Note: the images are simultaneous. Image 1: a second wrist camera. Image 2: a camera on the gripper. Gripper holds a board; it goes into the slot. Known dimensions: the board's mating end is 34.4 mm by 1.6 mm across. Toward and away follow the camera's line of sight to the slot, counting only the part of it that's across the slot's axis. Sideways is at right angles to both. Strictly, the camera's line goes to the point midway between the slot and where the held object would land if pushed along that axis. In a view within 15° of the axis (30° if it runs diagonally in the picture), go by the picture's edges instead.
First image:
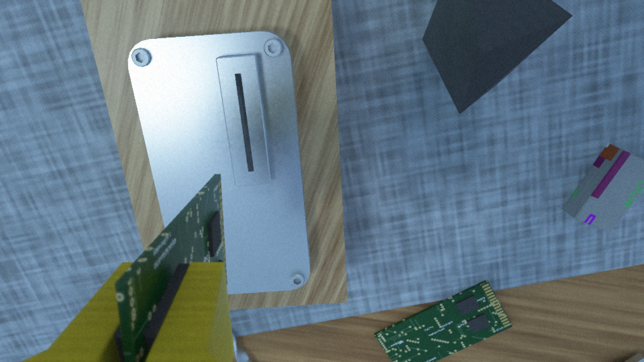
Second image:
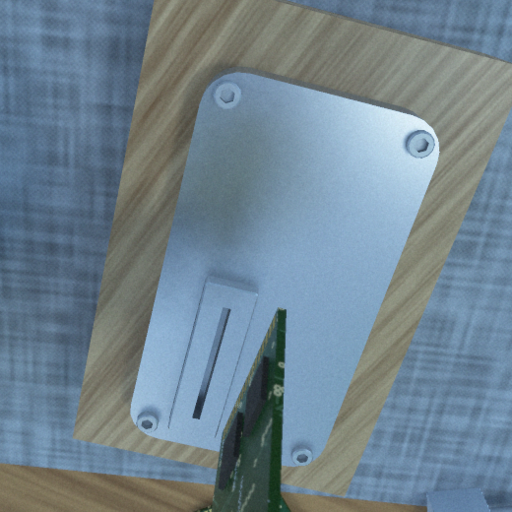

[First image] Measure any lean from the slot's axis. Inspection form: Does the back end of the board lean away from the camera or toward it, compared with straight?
The back end leans 8° toward the camera.
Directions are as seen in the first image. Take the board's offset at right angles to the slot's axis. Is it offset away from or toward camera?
Away
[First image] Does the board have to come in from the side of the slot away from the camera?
Yes
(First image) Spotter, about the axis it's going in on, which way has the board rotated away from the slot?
Clockwise
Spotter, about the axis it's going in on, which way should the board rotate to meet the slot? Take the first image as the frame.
Counterclockwise
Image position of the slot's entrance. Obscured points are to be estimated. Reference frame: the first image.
(244, 124)
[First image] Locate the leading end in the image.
(221, 230)
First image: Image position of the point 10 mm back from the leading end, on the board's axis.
(214, 243)
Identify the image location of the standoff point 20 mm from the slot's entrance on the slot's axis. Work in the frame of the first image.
(234, 140)
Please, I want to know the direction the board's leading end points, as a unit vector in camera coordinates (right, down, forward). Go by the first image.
[-0.04, -0.23, 0.97]
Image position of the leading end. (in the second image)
(252, 374)
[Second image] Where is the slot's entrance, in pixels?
(210, 365)
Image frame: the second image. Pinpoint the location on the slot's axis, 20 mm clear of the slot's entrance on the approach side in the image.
(205, 416)
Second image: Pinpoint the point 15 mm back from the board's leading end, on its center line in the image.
(246, 434)
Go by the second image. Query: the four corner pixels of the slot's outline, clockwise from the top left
(222, 307), (231, 309), (199, 419), (191, 417)
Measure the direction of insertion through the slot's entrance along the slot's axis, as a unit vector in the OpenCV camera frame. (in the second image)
[0.03, -0.40, 0.92]
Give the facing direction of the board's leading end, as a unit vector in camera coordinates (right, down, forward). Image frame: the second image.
[0.10, -0.51, 0.86]
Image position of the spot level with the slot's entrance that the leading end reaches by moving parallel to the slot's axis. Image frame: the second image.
(251, 292)
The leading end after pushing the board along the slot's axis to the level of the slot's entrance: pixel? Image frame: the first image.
(240, 186)
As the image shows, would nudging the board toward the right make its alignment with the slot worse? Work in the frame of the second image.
Yes
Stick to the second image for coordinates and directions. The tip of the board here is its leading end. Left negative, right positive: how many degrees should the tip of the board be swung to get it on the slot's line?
-4°
